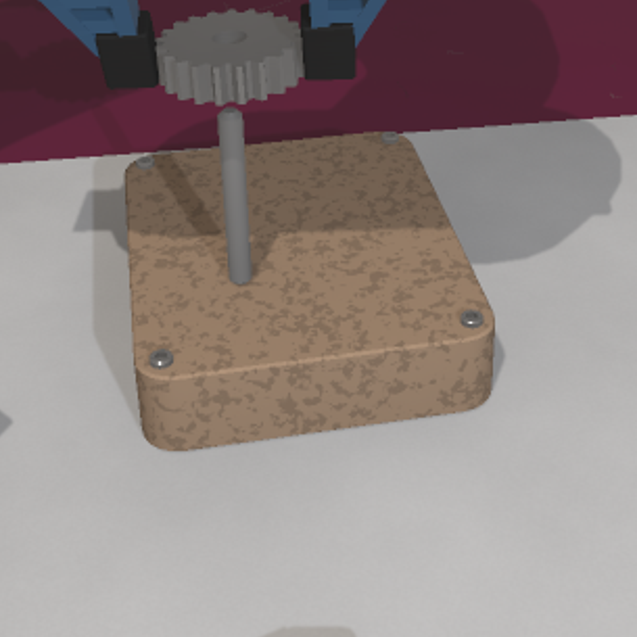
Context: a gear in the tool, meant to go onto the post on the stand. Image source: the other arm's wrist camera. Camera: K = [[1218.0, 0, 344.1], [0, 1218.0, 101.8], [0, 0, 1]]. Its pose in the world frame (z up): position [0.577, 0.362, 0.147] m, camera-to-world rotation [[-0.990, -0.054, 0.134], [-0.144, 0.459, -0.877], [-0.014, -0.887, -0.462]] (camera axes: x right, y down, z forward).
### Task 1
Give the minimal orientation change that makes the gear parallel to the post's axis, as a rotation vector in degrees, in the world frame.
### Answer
[-1, -2, 0]
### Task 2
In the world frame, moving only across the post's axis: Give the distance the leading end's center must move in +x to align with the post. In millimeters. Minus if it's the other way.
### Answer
1.1
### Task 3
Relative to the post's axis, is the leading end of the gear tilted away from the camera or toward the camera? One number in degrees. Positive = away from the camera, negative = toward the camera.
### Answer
-1
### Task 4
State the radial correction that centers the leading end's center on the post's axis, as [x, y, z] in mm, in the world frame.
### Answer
[1.1, 0.3, 0.0]
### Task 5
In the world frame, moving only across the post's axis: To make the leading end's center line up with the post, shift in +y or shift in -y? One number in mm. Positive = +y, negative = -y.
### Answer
0.3
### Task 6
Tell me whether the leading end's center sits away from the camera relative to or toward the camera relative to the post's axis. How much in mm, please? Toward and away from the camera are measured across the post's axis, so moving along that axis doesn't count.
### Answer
0.0 mm
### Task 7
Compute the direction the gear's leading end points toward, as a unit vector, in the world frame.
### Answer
[-0.03, 0.02, -1.00]
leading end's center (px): (232, 73)
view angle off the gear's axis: 66 degrees
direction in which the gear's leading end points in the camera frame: [0.04, 0.90, 0.44]
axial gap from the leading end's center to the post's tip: 8.2 mm
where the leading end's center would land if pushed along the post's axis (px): (235, 109)
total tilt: 2 degrees
